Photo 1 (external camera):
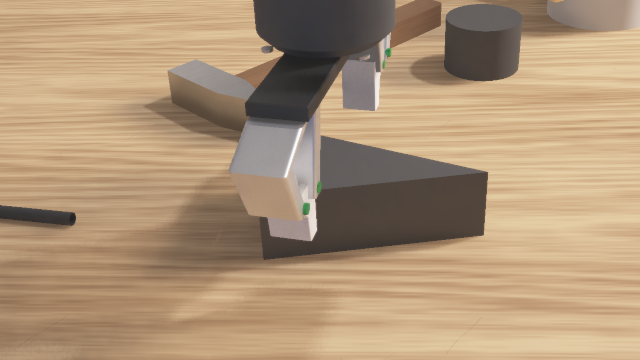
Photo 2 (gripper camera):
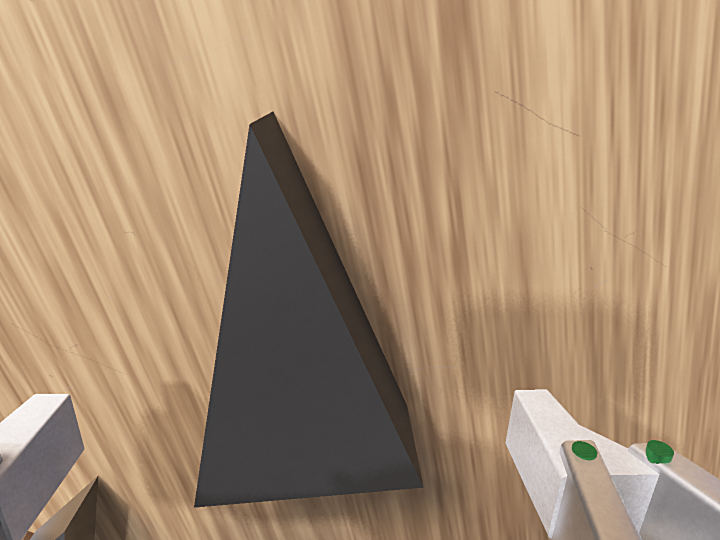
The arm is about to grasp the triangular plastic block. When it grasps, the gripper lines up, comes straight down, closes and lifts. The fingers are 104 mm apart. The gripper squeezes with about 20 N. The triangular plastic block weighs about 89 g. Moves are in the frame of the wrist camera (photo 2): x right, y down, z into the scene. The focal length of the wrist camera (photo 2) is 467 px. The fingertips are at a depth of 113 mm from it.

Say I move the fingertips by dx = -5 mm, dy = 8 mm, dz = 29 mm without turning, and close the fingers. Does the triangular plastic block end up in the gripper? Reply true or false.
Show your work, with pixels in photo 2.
Open fingertips: (119, 418) and (463, 414)
Their height above the table: 11 mm
Way in: clear.
The fingers overlap it by 23 mm from their tips.
Width at the pads: 60 mm
Once gripped, the pads press on it about 10° from head-on.
Weight: about 89 g
Center of mass: (299, 360), 27 mm horizontally from the middle of where it's gripped
The pads can hold that.
Answer: true

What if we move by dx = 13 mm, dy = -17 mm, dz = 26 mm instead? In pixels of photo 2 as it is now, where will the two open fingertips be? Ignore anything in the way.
(173, 335) and (524, 334)

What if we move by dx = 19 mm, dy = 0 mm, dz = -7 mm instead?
(144, 433) and (602, 427)

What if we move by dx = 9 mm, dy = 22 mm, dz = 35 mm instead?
(174, 457) and (502, 453)
